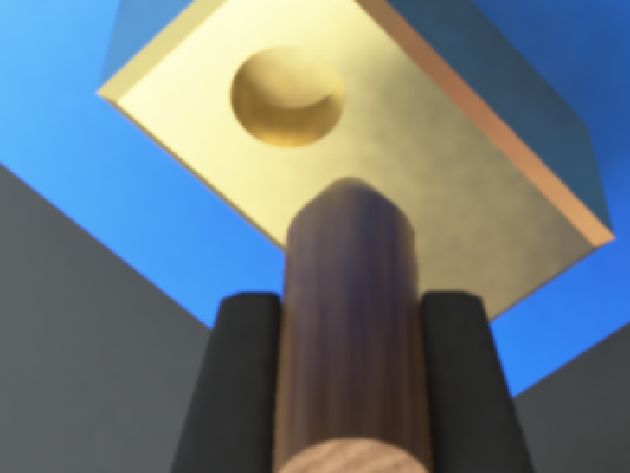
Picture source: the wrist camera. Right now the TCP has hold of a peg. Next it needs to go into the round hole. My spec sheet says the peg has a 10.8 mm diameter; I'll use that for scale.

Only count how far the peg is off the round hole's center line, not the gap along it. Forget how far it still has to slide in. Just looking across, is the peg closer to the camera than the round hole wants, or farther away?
closer

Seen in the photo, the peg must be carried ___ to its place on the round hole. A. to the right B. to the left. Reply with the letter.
B

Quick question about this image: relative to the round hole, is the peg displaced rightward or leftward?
It's displaced rightward.

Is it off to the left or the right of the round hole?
right
